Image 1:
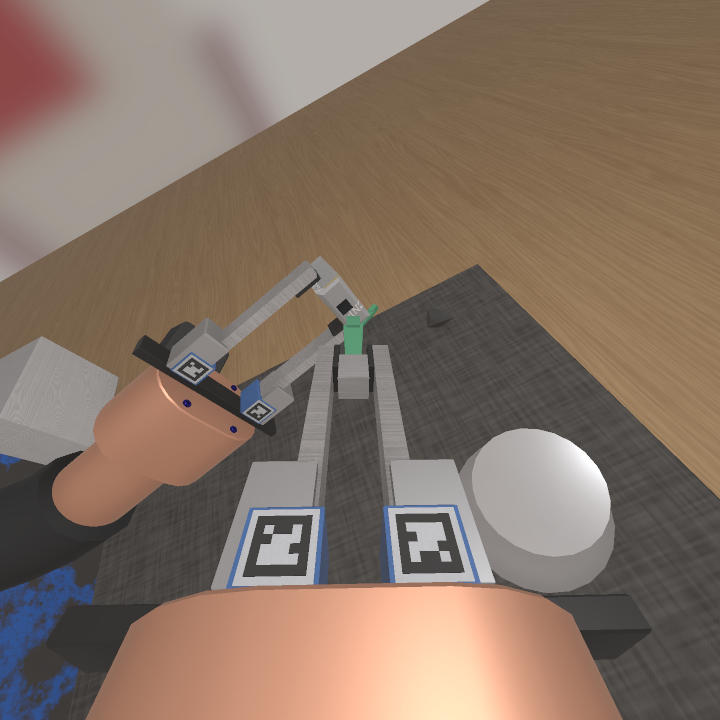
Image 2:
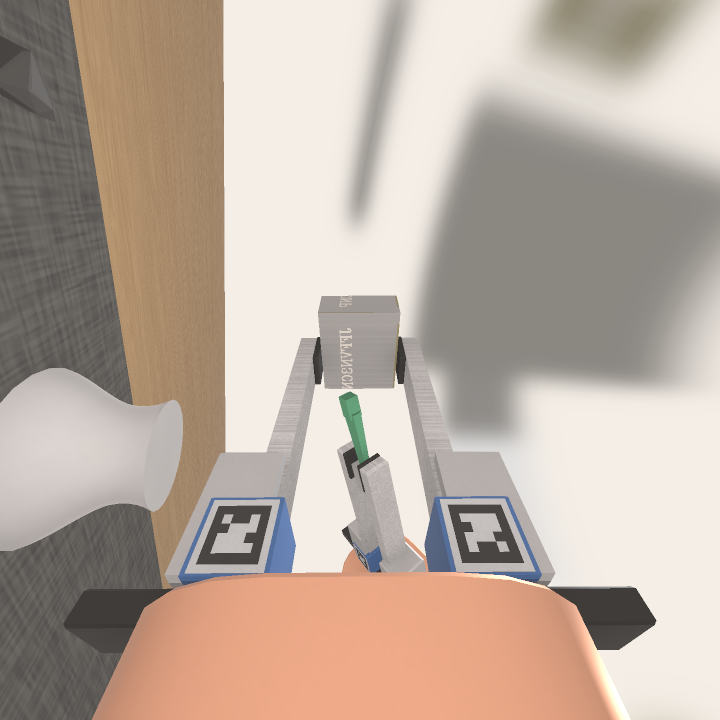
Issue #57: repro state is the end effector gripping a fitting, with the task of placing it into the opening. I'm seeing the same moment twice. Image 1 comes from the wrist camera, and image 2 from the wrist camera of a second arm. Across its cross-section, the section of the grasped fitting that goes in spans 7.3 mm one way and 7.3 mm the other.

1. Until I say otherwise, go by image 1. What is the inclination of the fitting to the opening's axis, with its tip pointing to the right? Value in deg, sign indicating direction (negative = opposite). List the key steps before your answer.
Tip at [353, 321]
50 mm back along its center line: [353, 371]
If it were straight, that would be at [390, 368]
The difference has a component of 35.3 px to the left
At about 2.17 px/mm, that's 35.3 / 2.17 = 16.3 mm
Its tail end leans asin(16.3 / 50) = 19° that way, so its tip points to the right
Answer: 19
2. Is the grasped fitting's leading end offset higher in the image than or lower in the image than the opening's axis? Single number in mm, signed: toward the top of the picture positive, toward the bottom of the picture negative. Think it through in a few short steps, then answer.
Tip at [353, 321], opening at [344, 307]
Gap along the axis ≈ 7.9 mm
Pushed straight in, it lands at [348, 316]
Its miss has a component of 9.5 px toward the bottom of the picture
Scale that way ≈ 1.59 px/mm
Offset = 9.5 / 1.59 = 6.0 mm
Answer: -6.0
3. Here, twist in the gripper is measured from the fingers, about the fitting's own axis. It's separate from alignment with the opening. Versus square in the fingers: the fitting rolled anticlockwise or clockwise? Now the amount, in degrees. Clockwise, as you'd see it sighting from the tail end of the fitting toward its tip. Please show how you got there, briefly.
Across its tip, its midline runs from [346, 321] to [359, 321]
Square in the fingers, that would run from [346, 321] to [359, 321]
So it's rolled about 0°
Answer: 0 degrees
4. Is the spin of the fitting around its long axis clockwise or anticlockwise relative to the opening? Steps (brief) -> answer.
Across its tip, its midline runs from [346, 321] to [359, 321]
Matched to the opening, that would run from [348, 325] to [358, 318]
So it's rolled about 36° clockwise
Answer: Clockwise
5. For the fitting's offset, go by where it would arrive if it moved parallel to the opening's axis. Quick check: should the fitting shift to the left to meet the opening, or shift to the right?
It should shift to the left.
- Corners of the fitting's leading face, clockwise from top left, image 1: [346, 315], [359, 315], [359, 327], [346, 327]
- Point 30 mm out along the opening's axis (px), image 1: [363, 329]
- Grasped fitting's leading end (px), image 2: [347, 395]
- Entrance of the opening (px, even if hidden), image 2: [359, 382]
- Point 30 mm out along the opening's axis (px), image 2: [359, 422]
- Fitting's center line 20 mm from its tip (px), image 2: [355, 428]
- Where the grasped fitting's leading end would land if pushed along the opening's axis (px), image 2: [347, 384]
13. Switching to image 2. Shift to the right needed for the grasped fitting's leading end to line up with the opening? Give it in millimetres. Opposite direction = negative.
6.3
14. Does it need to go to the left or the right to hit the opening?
right
